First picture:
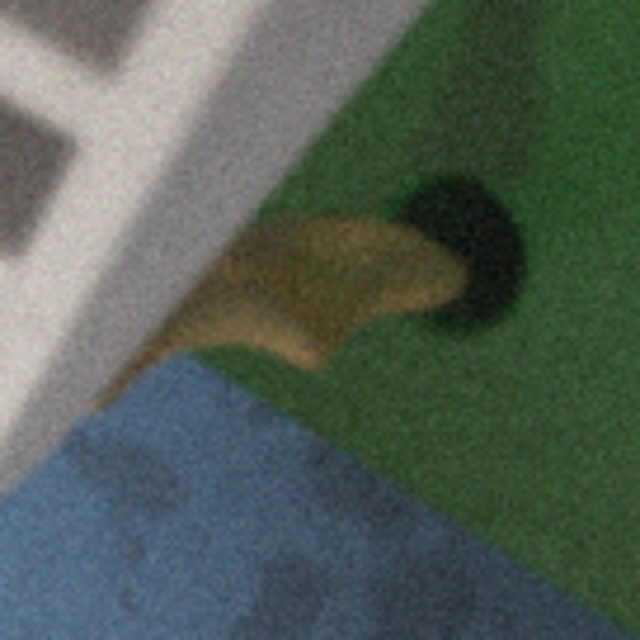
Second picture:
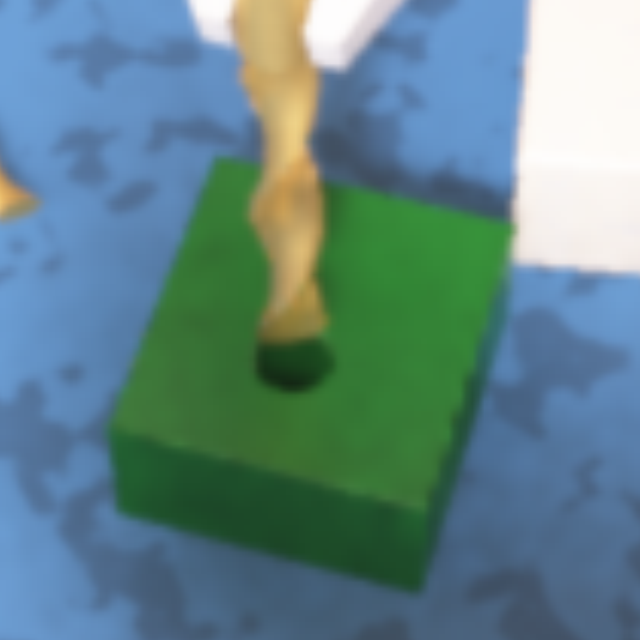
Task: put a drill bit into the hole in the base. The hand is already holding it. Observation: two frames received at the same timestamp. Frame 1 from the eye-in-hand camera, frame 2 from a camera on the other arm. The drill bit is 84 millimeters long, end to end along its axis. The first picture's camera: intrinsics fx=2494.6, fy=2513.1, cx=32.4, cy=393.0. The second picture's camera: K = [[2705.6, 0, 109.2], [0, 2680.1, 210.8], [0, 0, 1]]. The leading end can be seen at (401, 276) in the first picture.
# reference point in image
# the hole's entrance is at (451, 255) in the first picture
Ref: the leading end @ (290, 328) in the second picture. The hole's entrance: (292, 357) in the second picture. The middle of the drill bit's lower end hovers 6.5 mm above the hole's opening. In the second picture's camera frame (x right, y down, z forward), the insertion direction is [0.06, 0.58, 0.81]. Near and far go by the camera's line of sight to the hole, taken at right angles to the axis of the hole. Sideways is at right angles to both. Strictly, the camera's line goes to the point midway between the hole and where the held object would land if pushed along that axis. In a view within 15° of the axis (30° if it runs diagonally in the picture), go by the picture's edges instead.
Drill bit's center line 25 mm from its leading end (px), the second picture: (284, 185)
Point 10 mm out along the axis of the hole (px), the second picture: (292, 313)
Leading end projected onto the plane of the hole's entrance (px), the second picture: (291, 357)
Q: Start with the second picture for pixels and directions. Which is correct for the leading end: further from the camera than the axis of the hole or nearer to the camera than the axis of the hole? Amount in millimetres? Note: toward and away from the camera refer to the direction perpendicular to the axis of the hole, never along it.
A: 0.1 mm further
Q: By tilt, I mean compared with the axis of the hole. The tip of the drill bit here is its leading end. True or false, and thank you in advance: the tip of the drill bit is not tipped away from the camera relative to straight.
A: True
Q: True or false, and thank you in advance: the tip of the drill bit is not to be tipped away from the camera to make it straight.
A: False
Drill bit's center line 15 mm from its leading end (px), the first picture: (277, 295)
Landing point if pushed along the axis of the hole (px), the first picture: (449, 253)
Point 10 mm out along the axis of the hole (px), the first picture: (376, 290)
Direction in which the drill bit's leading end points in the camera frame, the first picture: [0.58, -0.11, 0.81]
